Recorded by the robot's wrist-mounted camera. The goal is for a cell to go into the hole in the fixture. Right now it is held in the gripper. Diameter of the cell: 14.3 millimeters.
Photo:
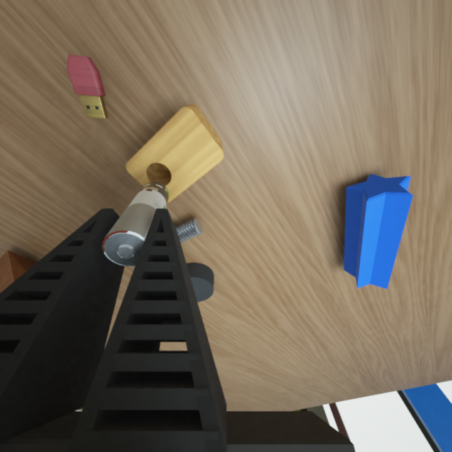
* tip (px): [155, 193]
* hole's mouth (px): [159, 175]
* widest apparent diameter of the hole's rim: 27 px
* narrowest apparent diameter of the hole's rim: 22 px
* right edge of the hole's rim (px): [171, 174]
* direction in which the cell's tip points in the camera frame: [-0.15, -0.51, 0.85]
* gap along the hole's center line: 16 mm
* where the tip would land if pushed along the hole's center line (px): [162, 182]
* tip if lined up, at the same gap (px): [151, 185]
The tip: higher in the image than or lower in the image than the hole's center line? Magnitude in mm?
lower, 5 mm
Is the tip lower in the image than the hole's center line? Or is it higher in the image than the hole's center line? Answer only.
lower
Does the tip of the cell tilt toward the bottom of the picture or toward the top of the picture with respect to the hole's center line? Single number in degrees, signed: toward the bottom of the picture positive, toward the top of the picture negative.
+5
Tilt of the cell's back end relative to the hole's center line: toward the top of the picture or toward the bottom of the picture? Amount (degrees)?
up, 5°
